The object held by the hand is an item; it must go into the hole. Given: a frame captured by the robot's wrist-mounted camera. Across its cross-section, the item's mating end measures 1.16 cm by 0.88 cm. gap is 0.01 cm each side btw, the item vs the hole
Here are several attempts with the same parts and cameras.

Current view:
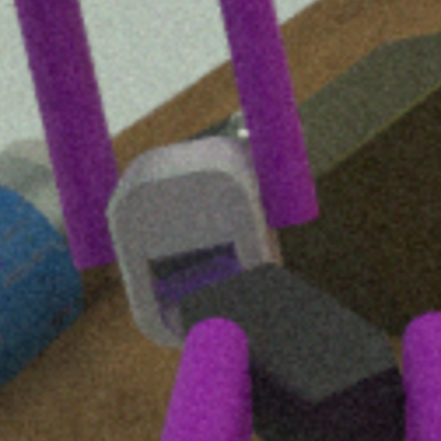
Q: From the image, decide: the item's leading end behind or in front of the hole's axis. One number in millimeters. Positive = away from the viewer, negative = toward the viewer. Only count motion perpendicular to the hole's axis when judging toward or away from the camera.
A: -0.1
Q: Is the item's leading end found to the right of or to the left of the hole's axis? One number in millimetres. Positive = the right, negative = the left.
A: -0.1
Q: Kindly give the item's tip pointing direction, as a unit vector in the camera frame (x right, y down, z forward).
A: [-0.48, -0.26, 0.84]

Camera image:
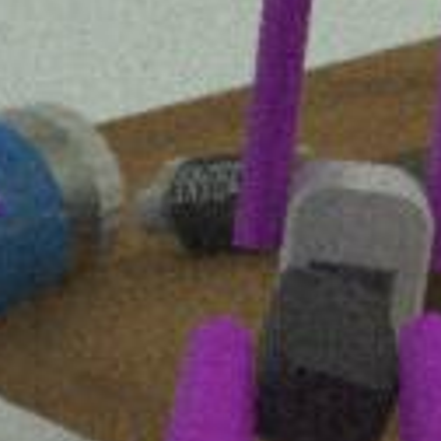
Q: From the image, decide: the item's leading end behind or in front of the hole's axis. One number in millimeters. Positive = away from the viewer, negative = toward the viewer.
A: -1.1
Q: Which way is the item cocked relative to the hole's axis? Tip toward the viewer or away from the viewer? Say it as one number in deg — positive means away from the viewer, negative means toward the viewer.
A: 0
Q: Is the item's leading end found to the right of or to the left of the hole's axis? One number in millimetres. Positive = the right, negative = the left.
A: -4.4
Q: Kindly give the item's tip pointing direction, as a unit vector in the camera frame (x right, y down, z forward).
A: [-0.03, -0.24, 0.97]

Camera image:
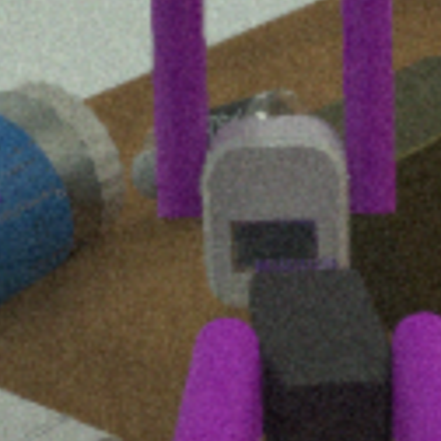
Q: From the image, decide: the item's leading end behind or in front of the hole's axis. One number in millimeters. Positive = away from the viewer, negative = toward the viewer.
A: 1.9
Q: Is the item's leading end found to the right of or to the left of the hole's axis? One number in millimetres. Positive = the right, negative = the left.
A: 3.5
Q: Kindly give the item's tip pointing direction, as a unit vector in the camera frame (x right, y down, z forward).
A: [-0.12, -0.29, 0.95]

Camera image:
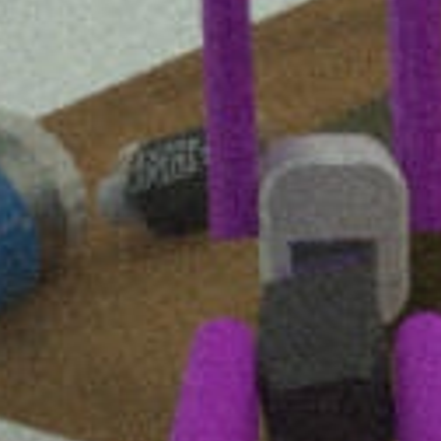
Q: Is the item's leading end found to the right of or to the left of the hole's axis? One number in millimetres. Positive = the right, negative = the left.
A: -2.1
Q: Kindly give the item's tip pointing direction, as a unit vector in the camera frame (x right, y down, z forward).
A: [-0.02, -0.29, 0.96]

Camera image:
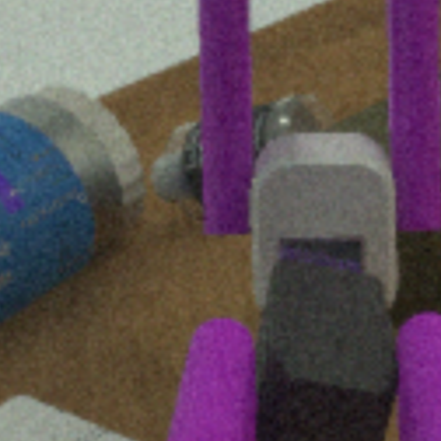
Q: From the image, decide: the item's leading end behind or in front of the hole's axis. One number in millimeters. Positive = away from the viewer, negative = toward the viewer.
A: -1.5
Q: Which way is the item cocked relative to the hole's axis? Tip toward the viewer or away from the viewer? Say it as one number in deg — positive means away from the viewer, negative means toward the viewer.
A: -1
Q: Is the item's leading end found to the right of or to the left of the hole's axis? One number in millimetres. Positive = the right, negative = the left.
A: -1.0
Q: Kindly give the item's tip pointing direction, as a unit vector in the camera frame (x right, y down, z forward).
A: [-0.04, -0.31, 0.95]

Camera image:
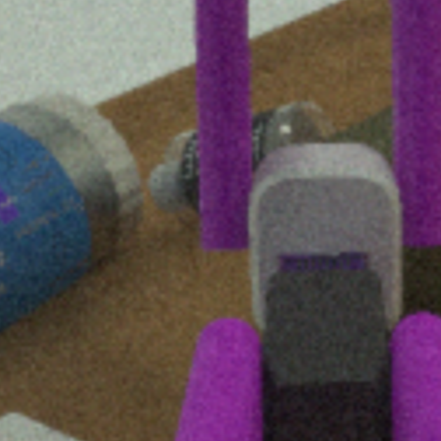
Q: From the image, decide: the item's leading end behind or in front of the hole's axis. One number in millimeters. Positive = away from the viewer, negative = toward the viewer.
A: 0.0
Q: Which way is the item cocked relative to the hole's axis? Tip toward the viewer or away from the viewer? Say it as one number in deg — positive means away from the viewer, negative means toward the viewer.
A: 0
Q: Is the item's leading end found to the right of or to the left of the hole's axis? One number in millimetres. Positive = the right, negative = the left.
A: 0.0
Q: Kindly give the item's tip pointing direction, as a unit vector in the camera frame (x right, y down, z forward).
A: [-0.02, -0.29, 0.96]
